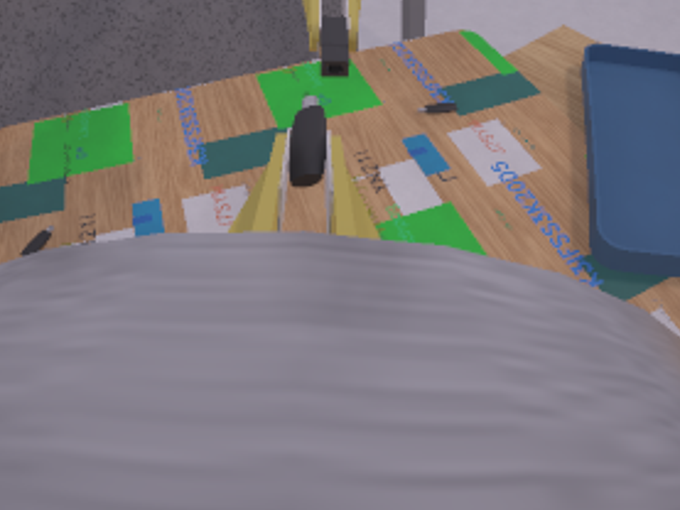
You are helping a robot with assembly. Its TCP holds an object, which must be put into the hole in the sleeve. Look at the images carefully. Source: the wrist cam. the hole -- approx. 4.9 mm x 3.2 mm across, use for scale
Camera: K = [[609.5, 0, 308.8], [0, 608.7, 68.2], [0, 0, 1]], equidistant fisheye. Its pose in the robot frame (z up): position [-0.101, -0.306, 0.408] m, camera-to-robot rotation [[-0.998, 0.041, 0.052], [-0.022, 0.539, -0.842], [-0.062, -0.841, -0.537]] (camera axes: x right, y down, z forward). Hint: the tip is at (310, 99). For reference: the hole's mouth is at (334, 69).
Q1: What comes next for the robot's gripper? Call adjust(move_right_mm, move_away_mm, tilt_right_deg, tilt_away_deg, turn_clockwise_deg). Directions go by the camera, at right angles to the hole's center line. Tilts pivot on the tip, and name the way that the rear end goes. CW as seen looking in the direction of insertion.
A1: adjust(7.1, -0.9, 1, 0, 30)
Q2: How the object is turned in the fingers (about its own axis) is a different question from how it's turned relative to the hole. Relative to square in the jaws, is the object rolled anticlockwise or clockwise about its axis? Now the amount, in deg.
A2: Hard to tell from this view: probably between 13 deg clockwise and 36 deg anticlockwise. A closer look or another angle would help.
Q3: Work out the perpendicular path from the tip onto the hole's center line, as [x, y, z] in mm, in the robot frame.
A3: [-7.1, 0.1, 0.6]
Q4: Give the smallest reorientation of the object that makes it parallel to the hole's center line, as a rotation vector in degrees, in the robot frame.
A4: [0, 0, 1]
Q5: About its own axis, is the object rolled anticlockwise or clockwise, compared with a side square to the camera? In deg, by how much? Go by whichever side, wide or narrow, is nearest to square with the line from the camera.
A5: Can't tell exactly from this view: somewhere between 23 deg anticlockwise and 72 deg anticlockwise. I'd look again from closer, or from another side.
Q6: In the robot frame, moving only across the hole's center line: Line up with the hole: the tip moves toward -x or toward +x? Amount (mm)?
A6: 7.1 mm -x
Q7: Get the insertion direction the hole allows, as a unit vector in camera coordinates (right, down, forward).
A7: [0.01, -0.63, 0.77]
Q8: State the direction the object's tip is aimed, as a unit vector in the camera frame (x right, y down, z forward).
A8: [0.03, -0.63, 0.78]
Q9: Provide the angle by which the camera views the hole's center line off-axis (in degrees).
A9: 39
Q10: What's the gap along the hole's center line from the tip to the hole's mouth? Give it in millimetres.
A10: 12.0 mm
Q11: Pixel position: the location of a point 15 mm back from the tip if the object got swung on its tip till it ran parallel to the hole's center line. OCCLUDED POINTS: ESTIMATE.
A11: (309, 138)
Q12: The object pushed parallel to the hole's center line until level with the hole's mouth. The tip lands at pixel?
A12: (310, 71)
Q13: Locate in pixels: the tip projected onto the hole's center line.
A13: (335, 96)
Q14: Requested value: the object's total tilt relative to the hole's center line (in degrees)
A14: 1
